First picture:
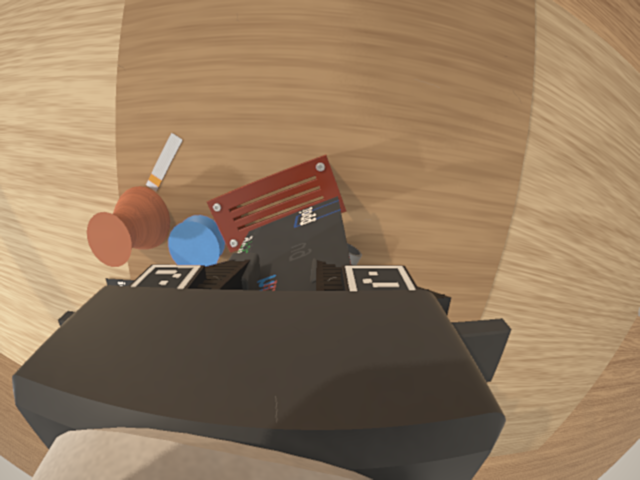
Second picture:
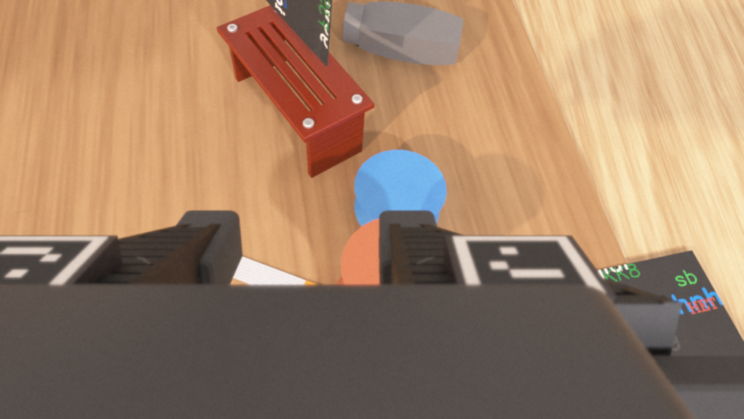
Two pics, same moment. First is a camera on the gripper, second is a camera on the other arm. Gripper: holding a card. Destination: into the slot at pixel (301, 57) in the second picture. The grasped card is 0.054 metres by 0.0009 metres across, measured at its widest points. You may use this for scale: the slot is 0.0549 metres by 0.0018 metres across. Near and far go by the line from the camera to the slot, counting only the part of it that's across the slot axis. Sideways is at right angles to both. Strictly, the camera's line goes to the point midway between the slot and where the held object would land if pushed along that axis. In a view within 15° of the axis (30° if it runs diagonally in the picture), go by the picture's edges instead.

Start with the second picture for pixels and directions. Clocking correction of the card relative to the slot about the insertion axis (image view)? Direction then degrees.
CW 2 deg
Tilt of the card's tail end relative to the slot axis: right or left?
Right
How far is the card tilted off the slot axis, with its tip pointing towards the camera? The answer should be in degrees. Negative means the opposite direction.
0
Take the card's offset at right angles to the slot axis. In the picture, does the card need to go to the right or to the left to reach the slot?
It needs to go to the right.
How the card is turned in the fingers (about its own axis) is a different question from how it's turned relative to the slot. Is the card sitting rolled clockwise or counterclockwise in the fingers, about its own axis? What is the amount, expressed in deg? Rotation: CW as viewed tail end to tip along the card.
Counterclockwise, 22°
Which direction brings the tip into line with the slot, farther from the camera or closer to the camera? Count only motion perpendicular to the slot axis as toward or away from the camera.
Closer
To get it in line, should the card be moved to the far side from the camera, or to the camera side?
To the camera side, 8.0 mm.
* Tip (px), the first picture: (292, 214)
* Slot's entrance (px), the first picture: (279, 213)
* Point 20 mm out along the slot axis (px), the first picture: (274, 223)
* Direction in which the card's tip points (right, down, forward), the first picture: [0.01, -0.44, 0.90]
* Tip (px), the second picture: (291, 27)
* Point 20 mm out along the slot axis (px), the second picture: (299, 23)
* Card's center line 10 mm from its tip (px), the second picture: (291, 9)
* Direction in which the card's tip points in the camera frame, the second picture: [-0.11, 0.52, 0.85]
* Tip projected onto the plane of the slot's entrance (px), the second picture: (292, 45)
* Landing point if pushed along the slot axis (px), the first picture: (293, 209)
